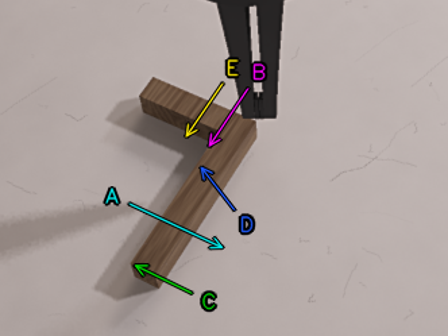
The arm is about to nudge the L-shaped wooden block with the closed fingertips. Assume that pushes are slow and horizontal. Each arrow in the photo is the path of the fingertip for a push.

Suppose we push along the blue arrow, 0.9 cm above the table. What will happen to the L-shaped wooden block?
It slides along with almost no turn.
